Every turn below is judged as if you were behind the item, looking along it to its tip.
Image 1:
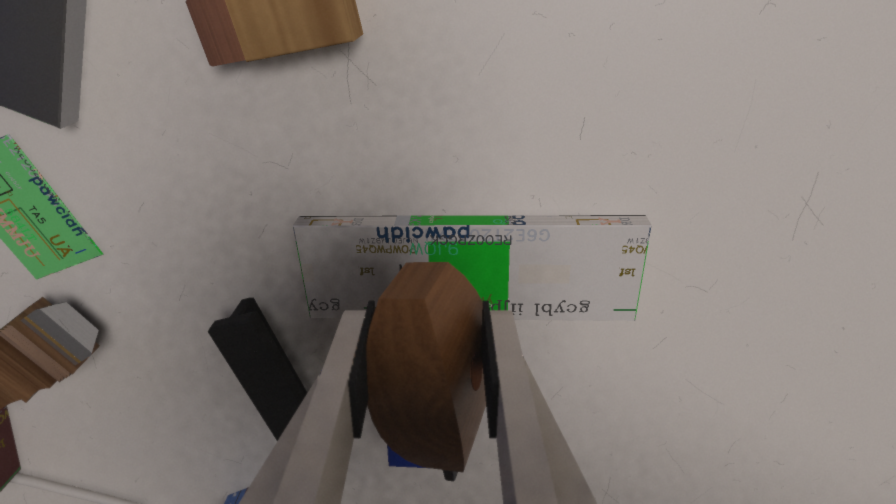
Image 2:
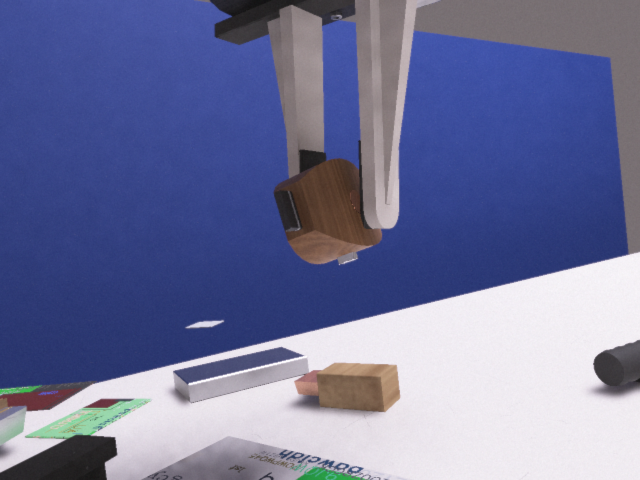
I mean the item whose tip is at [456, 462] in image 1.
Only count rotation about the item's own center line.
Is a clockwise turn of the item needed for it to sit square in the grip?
no
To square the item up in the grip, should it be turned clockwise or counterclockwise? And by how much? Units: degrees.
counterclockwise, 18°
